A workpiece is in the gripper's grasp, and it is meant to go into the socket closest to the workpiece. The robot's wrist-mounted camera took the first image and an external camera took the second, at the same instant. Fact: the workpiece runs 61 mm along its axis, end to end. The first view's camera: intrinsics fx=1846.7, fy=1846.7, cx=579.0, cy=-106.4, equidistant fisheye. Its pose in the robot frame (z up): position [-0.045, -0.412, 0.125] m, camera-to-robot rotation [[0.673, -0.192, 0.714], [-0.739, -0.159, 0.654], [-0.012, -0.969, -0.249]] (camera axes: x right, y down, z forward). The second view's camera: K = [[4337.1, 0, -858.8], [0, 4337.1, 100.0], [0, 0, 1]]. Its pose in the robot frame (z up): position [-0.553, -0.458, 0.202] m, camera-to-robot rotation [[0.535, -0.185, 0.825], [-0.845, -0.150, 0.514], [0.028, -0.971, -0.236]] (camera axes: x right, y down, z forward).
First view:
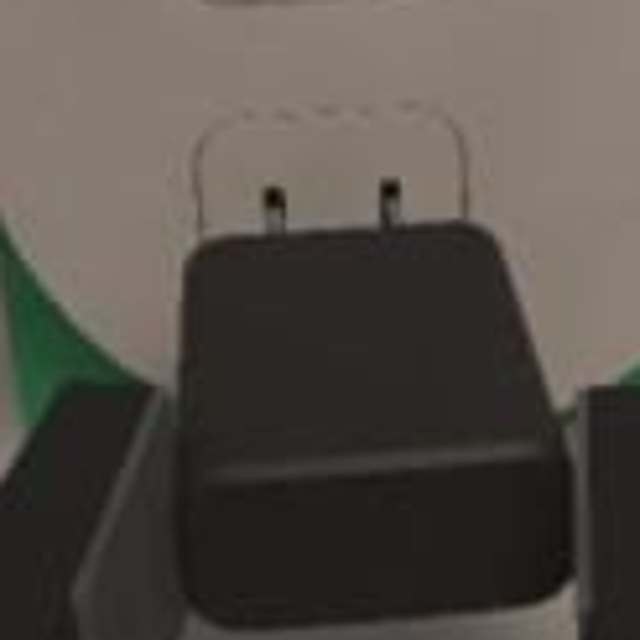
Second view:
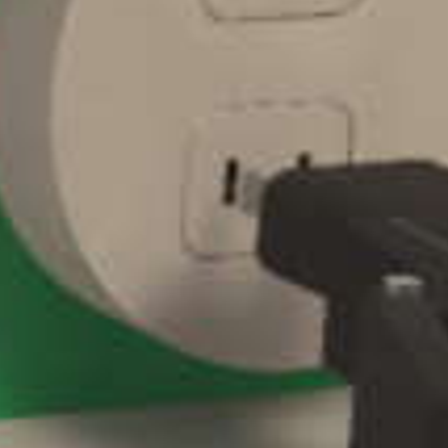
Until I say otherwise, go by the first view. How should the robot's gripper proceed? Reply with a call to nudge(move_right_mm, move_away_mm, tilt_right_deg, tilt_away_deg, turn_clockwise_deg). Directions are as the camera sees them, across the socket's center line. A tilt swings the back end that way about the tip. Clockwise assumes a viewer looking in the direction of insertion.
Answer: nudge(0.0, -0.3, 0, 0, 0)
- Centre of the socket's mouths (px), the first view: (333, 213)
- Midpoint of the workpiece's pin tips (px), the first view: (335, 229)
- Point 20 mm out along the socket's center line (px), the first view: (344, 294)
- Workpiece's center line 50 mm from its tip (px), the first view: (370, 475)
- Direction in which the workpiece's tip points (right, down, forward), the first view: [-0.18, -0.24, 0.95]
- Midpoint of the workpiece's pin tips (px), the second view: (280, 186)
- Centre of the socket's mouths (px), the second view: (266, 179)
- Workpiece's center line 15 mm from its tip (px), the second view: (340, 212)
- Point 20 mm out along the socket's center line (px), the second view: (346, 213)
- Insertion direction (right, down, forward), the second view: [-0.35, -0.23, 0.91]
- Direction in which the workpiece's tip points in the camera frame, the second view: [-0.35, -0.23, 0.91]
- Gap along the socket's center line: 3 mm
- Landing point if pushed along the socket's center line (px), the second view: (266, 181)
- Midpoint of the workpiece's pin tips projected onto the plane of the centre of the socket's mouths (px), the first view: (333, 216)
